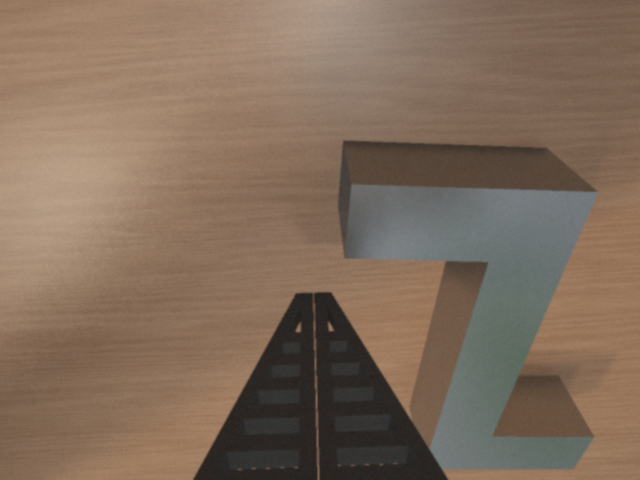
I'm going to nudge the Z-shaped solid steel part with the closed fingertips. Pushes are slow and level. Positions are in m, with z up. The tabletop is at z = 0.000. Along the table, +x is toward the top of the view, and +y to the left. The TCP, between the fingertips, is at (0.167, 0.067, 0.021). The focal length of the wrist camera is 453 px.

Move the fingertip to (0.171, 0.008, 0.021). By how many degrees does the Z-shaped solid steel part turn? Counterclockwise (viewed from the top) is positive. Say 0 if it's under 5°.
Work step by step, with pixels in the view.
The push goes from (313, 297) to (528, 281).
In the view, it goes mostly right.
The center of mass is at (476, 330). Projected to the push's height, it's at (484, 348).
The push's line passes above the center of mass.
Pushing right, above the center of mass, turns it clockwise.
Answer: -18

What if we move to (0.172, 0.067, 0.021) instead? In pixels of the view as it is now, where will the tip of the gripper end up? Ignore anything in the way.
(311, 282)

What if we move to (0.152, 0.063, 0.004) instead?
(325, 299)

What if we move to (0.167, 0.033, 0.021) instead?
(436, 295)
